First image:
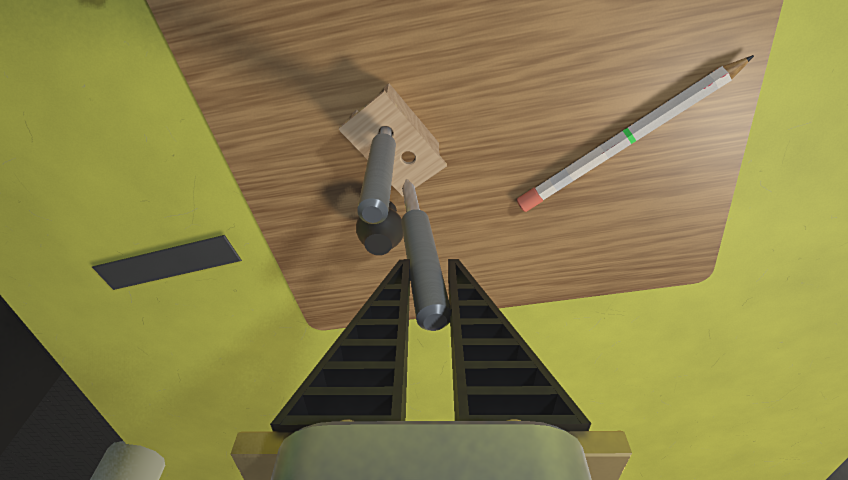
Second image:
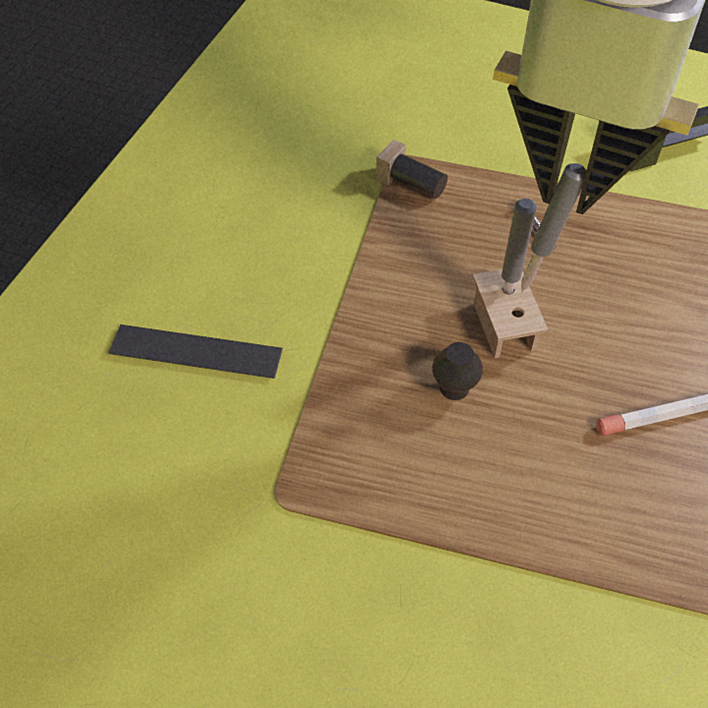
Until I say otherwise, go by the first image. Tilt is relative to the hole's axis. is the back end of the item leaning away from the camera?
no
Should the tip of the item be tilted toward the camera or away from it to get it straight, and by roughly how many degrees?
Toward the camera, 3°
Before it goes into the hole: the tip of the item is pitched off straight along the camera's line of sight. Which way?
Away from the lens
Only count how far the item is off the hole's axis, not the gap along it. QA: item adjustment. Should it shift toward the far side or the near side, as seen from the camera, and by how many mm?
Near side, 1.2 mm
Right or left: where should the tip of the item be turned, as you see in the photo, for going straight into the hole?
right
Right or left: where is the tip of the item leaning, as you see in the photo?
left
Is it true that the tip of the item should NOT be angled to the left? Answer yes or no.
yes
